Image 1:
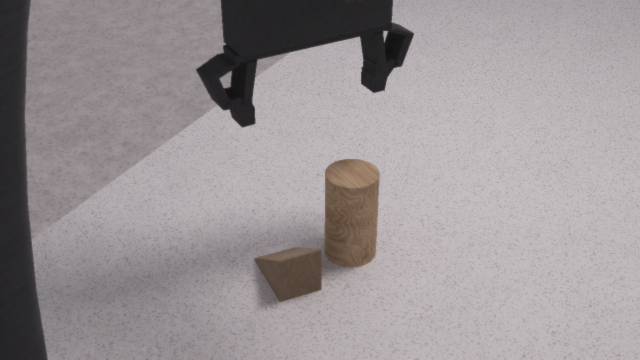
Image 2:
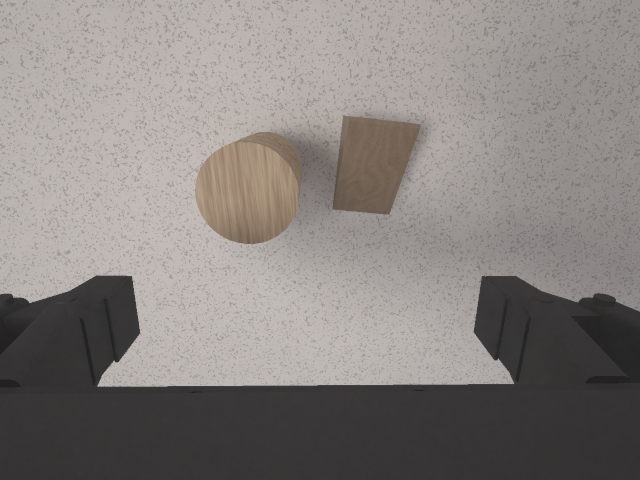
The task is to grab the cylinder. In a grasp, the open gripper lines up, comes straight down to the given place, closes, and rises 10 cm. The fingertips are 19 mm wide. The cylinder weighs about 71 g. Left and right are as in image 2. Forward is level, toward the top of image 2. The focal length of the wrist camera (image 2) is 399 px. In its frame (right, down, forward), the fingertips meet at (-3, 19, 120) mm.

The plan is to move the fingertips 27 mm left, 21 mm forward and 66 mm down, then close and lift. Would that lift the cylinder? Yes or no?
Yes
